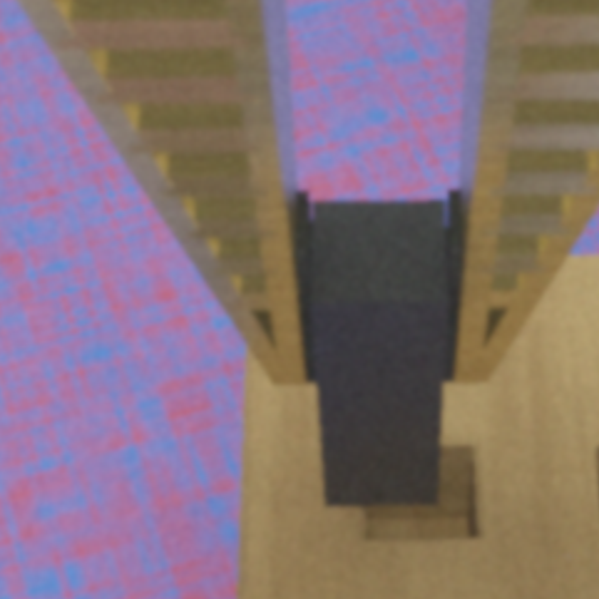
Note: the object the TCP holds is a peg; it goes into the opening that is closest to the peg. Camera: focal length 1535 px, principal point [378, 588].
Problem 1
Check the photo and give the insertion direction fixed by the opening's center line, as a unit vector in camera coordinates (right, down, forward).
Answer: [0.01, 0.50, 0.87]

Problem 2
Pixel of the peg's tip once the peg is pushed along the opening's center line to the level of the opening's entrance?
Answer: [381, 490]

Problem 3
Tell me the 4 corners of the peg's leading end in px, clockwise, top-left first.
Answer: [325, 414], [435, 413], [438, 505], [324, 506]

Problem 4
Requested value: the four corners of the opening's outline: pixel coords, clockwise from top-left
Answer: [363, 442], [473, 441], [478, 534], [364, 536]

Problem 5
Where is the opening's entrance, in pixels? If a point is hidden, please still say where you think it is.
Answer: [420, 487]

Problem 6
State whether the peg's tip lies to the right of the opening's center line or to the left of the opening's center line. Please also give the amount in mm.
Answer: Left, 4.4 mm

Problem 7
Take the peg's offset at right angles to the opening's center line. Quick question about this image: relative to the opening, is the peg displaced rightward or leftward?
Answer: It's displaced leftward.

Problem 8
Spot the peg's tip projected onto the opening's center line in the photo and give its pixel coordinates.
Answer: [421, 456]

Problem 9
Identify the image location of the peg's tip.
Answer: [380, 459]

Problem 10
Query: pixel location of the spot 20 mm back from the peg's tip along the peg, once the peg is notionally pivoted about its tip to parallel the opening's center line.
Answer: [379, 342]

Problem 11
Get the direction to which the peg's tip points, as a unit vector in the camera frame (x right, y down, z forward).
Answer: [0.01, 0.50, 0.87]

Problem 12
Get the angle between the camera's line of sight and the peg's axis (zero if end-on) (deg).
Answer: 34.7°
